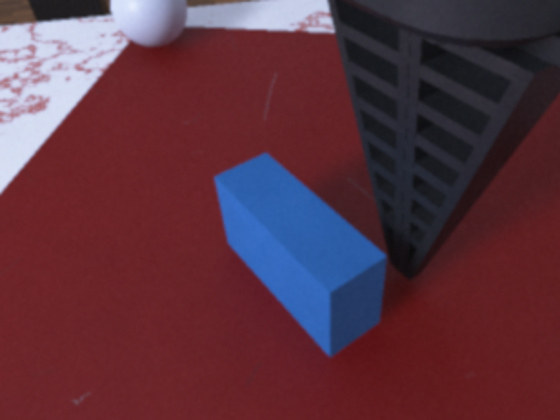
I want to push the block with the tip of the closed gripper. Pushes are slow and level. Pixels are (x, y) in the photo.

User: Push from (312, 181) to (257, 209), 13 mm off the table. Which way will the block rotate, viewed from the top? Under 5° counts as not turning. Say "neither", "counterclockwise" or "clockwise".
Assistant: counterclockwise

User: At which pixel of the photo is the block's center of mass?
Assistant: (296, 248)

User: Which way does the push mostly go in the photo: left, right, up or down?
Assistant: left
